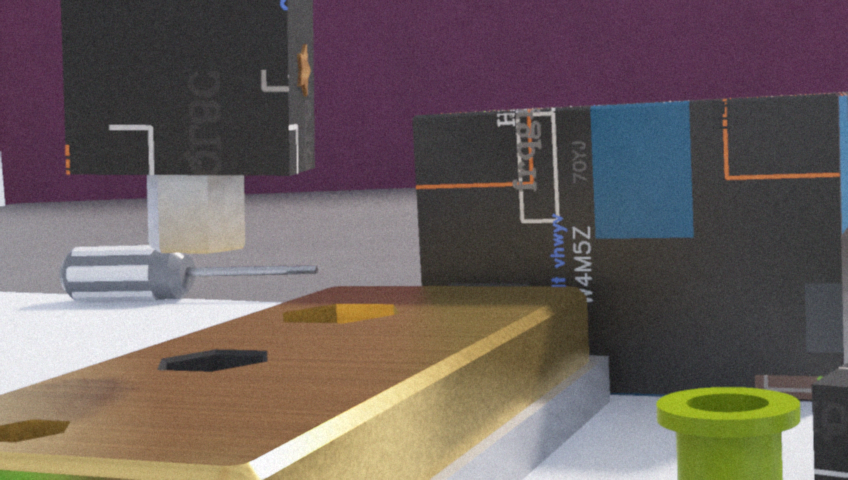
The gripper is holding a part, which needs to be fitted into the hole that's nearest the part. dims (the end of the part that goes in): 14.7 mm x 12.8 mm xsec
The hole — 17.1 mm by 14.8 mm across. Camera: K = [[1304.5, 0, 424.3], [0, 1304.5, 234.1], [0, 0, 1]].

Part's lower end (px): [196, 248]
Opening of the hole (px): [213, 360]
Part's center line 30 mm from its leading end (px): [192, 44]
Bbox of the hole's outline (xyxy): [162, 350, 262, 370]
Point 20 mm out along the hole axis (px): [204, 229]
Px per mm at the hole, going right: 6.7
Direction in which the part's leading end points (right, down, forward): [0.00, 0.99, 0.11]
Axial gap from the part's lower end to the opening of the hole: 17.5 mm
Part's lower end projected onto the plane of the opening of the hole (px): [205, 363]
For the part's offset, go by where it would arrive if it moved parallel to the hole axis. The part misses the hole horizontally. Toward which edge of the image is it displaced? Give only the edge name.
left
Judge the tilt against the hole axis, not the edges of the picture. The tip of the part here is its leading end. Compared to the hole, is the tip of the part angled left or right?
Left.
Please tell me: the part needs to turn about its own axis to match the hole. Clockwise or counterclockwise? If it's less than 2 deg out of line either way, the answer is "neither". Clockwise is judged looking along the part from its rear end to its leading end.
Clockwise
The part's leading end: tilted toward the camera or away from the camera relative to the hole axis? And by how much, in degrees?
Away, 1 deg
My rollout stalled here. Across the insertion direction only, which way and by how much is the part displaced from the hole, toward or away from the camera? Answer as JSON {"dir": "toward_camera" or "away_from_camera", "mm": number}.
{"dir": "toward_camera", "mm": 2.4}
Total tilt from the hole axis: 3 deg
